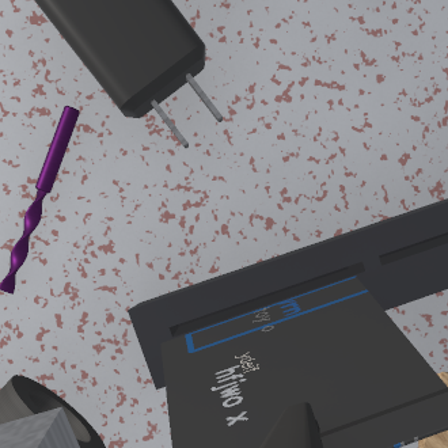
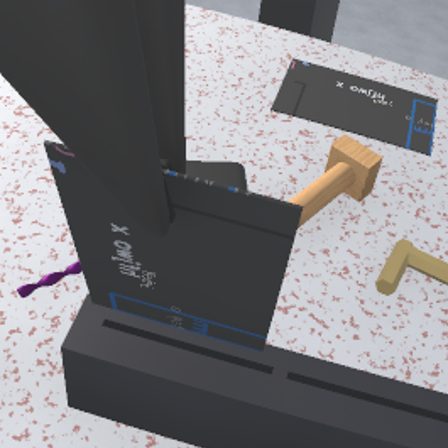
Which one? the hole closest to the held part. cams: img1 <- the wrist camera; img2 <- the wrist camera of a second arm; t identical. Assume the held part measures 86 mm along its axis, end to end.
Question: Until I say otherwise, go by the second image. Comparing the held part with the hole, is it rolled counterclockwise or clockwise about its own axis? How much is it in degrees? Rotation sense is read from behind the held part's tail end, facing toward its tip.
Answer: 0 degrees
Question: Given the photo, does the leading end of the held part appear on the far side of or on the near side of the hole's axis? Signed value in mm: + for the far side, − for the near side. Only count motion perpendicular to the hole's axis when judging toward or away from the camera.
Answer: -0.6
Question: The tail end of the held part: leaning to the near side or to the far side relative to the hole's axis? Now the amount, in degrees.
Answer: 16 degrees to the near side
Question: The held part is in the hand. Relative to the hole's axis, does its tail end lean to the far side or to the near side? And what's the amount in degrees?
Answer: 16 degrees to the near side
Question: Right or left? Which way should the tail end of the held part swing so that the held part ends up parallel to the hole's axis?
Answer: right
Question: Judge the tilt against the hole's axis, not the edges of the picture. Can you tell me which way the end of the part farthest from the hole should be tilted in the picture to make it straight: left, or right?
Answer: Right
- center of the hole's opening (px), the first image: x=268, y=299
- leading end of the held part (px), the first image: x=259, y=310
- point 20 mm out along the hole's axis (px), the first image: x=272, y=303
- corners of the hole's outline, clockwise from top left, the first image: x=169, y=327, x=362, y=261, x=365, y=271, x=172, y=337
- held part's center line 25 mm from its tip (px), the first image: x=274, y=345
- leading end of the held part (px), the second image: x=176, y=326
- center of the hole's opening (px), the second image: x=186, y=346
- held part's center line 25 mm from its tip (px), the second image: x=175, y=293
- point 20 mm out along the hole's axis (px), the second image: x=191, y=307
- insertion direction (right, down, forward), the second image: [-0.05, 0.63, 0.77]
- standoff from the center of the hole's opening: 10.7 mm
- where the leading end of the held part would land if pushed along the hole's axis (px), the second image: x=174, y=346
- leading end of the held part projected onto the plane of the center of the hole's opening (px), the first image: x=257, y=308
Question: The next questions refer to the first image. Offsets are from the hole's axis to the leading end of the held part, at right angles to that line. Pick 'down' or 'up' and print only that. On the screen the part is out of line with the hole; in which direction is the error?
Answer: down
